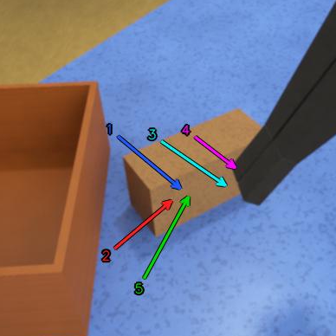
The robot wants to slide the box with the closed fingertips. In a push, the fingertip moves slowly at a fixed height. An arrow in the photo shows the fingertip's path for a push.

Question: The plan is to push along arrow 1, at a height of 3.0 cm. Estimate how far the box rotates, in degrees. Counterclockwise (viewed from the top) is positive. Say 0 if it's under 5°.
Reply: 47
